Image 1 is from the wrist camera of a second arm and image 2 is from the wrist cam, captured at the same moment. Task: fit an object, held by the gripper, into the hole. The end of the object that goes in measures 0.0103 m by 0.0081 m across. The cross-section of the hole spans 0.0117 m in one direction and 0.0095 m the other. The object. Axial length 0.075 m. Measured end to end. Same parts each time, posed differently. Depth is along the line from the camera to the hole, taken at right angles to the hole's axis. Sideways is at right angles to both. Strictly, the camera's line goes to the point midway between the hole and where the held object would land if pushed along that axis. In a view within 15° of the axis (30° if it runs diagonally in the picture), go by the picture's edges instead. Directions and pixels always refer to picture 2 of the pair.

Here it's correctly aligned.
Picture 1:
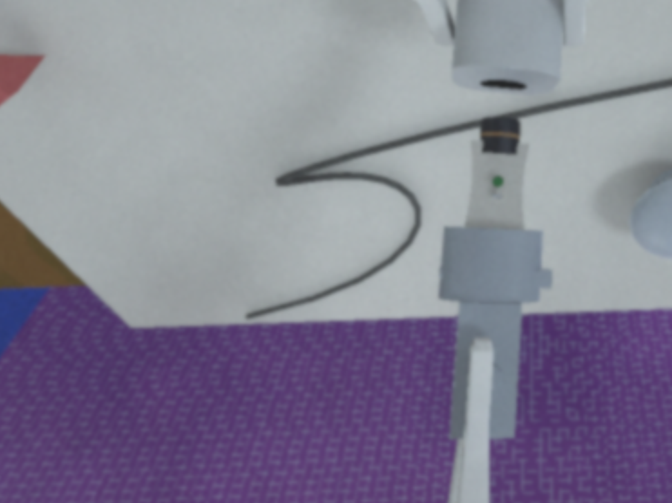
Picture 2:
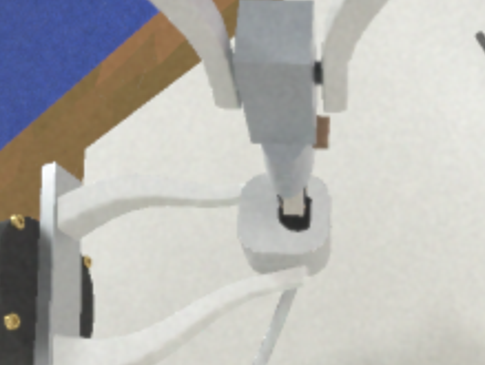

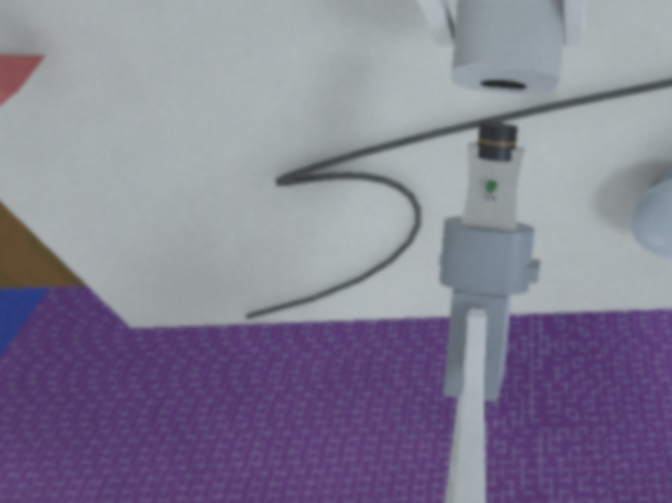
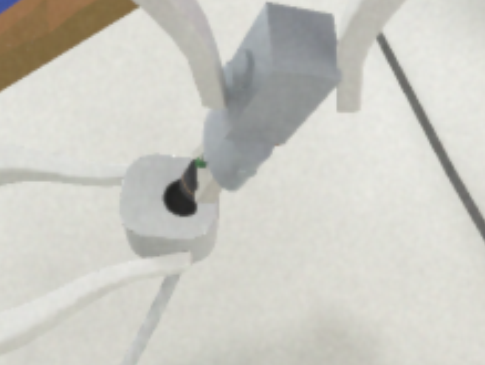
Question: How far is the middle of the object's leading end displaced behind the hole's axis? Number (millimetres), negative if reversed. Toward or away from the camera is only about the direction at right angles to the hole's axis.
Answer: -1.1
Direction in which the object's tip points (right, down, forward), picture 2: [-0.44, 0.32, 0.84]

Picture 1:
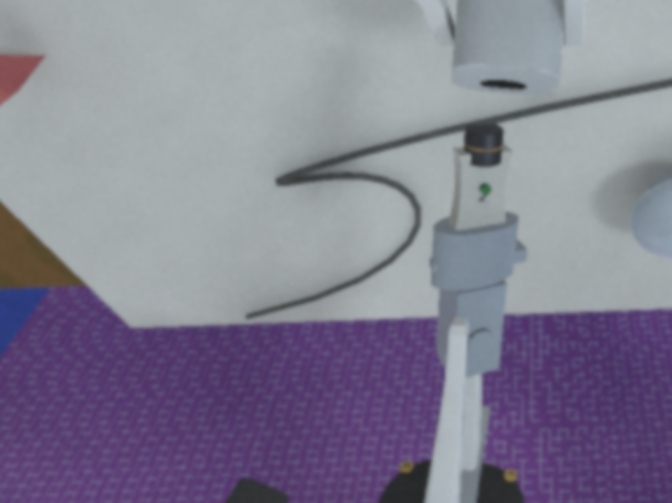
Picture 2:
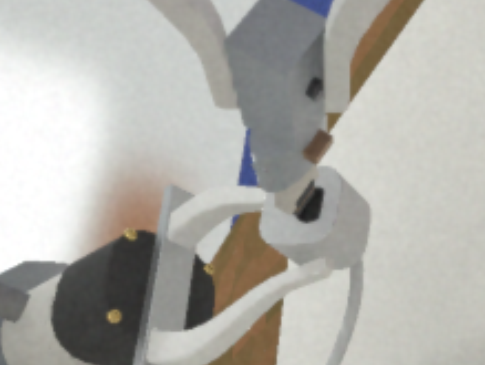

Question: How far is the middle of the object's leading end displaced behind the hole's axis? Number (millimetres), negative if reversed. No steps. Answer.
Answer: -4.7
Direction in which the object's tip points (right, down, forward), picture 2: [0.00, 0.39, 0.92]

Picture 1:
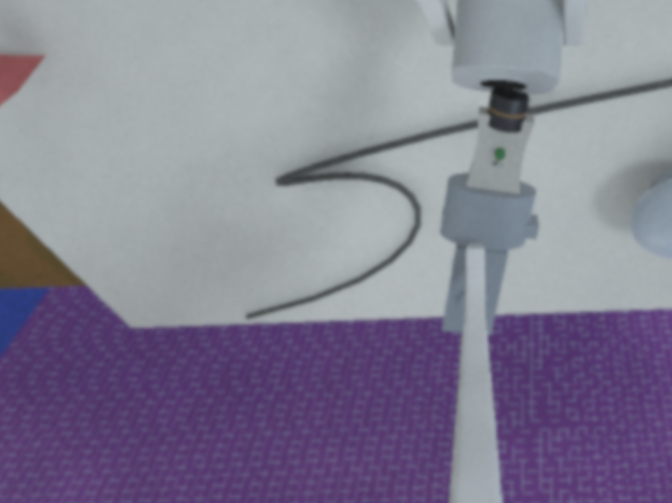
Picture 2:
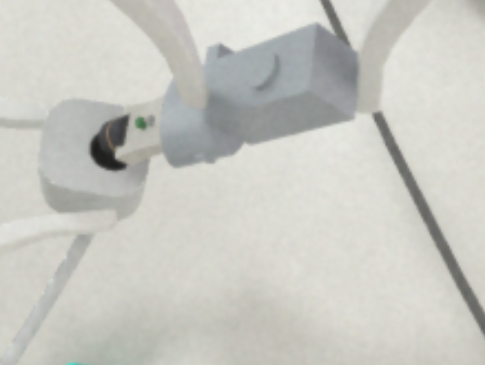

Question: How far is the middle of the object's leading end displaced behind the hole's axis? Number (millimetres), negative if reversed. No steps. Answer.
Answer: +2.0
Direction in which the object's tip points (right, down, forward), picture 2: [-0.78, 0.10, 0.62]
